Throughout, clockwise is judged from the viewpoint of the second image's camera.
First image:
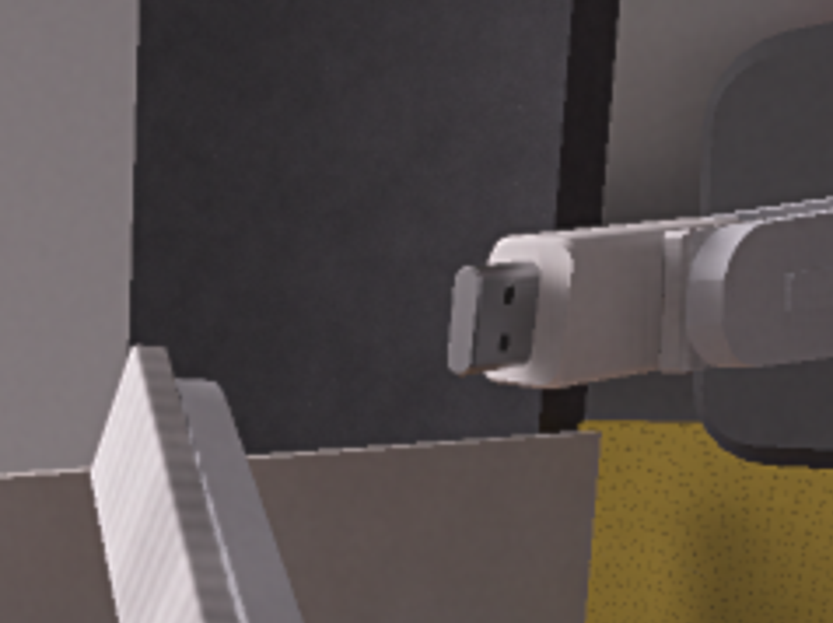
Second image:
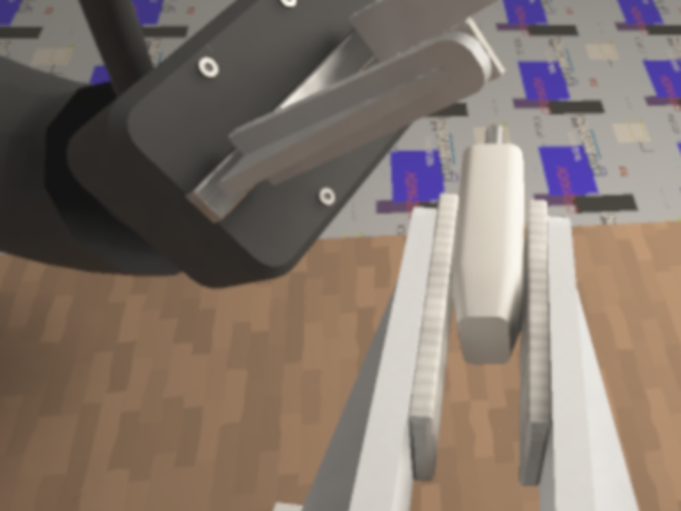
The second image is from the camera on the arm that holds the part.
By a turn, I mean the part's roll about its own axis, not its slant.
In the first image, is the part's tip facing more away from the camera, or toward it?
toward
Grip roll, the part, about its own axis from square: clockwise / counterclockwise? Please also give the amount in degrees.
counterclockwise, 6°
